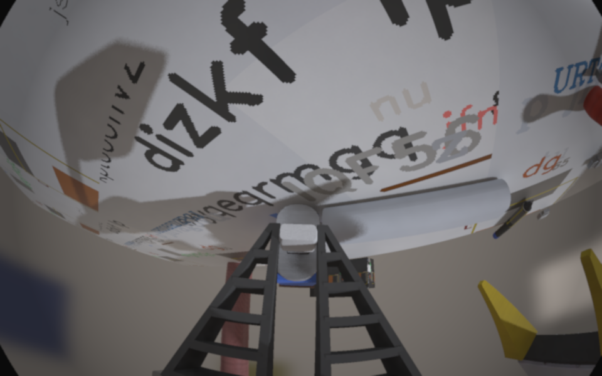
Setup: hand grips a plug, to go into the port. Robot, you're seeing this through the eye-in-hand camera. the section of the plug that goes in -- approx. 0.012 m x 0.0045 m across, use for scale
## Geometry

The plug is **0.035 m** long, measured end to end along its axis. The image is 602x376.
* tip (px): (298, 249)
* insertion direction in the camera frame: [-0.03, 0.49, 0.87]
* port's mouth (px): (298, 249)
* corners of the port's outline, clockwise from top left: (287, 245), (308, 245), (308, 253), (287, 253)
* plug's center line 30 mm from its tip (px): (298, 235)
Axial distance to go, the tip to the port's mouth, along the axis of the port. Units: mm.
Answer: Can't tell exactly from nearly end-on: probably 0 to 9 mm. A side view would help.
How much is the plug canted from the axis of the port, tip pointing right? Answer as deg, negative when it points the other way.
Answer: 0.1
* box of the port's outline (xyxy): [287, 245, 308, 253]
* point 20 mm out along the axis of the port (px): (298, 241)
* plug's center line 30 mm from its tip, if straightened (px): (298, 235)
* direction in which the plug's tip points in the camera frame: [-0.03, 0.49, 0.87]
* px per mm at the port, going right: 1.7
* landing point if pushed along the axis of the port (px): (298, 249)
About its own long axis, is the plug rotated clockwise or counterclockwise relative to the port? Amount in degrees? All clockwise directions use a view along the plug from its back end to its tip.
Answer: 0.0 degrees
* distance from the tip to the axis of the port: 0.1 mm
